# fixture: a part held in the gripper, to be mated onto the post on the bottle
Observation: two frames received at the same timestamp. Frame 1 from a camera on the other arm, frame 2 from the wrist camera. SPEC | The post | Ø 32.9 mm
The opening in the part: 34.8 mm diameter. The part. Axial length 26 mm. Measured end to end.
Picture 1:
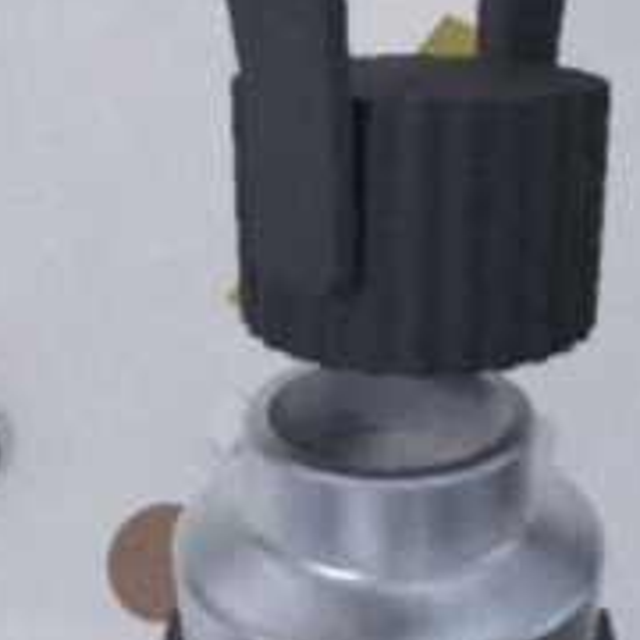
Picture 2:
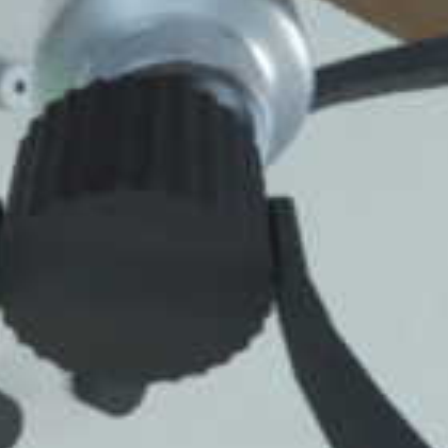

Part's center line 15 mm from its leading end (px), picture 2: [135, 242]
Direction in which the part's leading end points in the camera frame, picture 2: [0.00, -0.57, 0.82]
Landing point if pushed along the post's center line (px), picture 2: [138, 142]
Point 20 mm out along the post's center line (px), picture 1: [389, 233]
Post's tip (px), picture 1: [389, 407]
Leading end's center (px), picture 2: [138, 177]
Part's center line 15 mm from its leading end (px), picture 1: [420, 176]
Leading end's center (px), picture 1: [418, 309]
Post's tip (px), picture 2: [175, 142]
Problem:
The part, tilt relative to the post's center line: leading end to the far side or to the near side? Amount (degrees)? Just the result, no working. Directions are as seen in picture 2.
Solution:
Near side, 1°
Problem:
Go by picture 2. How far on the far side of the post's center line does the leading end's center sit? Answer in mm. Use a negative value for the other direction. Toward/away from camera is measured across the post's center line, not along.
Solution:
-0.2
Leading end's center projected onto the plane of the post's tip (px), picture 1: [417, 386]
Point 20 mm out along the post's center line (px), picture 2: [180, 219]
